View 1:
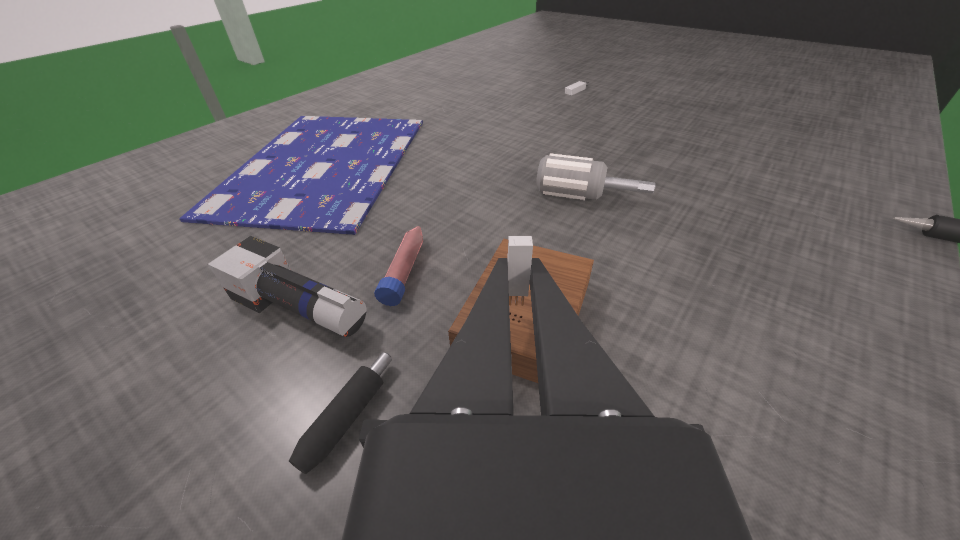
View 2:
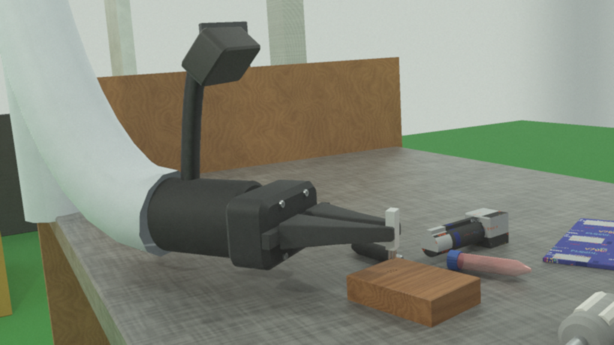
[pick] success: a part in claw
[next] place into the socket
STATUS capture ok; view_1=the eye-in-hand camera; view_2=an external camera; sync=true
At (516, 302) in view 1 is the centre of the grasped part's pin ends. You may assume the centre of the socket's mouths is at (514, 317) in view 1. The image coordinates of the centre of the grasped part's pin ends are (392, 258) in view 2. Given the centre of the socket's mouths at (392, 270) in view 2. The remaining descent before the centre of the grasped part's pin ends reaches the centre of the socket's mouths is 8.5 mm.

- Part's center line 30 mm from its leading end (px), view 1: (520, 244)
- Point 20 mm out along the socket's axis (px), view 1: (515, 284)
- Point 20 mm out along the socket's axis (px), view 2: (390, 240)
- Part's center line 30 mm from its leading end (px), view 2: (392, 212)
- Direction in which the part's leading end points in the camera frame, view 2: [0.03, 0.98, 0.21]
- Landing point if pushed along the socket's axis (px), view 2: (392, 271)
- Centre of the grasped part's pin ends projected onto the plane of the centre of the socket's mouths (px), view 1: (515, 315)

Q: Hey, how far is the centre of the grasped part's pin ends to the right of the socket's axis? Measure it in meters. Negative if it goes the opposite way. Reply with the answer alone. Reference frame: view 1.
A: 0.0005

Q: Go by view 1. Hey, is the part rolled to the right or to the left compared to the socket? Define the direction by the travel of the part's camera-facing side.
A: Right

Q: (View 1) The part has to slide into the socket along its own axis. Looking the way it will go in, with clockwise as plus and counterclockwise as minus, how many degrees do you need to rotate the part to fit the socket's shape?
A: +21.3°
